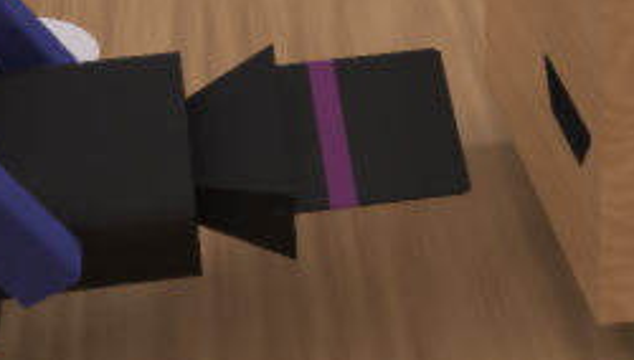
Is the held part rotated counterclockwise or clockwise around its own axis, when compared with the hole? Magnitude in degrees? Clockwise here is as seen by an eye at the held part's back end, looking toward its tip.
24° clockwise
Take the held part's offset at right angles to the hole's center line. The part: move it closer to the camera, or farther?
Closer
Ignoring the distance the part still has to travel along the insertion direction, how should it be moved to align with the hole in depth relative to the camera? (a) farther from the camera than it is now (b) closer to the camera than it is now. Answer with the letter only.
b
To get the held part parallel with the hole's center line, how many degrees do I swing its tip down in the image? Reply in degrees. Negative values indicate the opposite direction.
0
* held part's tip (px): (453, 131)
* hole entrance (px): (566, 114)
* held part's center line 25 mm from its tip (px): (284, 150)
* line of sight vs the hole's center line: 77°
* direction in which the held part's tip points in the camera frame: [0.99, -0.10, 0.09]
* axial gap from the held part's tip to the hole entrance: 16.2 mm
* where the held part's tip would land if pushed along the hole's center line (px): (562, 119)
